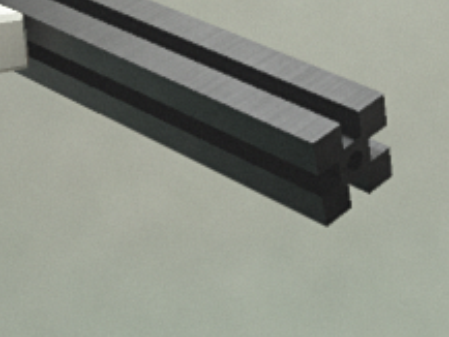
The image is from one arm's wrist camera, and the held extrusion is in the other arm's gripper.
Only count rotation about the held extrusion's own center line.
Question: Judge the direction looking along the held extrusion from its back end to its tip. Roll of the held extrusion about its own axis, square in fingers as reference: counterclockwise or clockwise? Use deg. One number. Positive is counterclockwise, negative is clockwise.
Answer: -16
